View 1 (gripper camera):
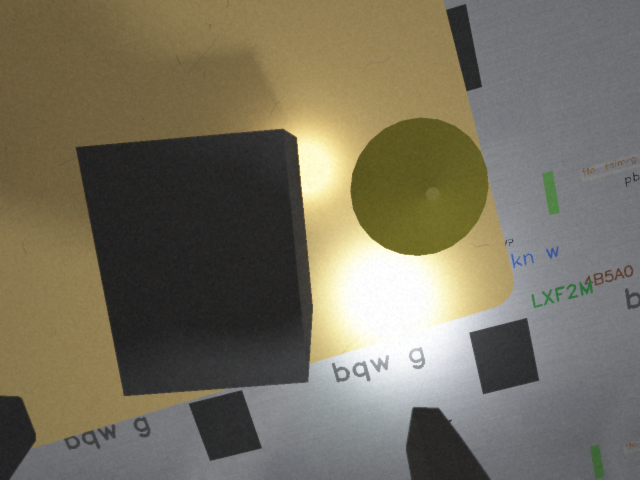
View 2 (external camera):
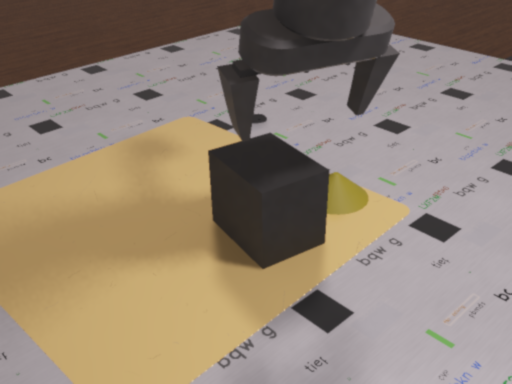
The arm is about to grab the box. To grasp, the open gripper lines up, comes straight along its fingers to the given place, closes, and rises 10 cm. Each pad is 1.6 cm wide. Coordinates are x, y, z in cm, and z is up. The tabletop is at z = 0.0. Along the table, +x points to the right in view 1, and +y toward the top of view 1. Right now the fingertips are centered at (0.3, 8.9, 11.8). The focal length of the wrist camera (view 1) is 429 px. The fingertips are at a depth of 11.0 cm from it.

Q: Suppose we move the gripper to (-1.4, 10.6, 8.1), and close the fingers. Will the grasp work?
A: No

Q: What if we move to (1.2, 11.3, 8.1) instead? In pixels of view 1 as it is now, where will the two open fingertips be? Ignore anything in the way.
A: (123, 283) and (419, 291)
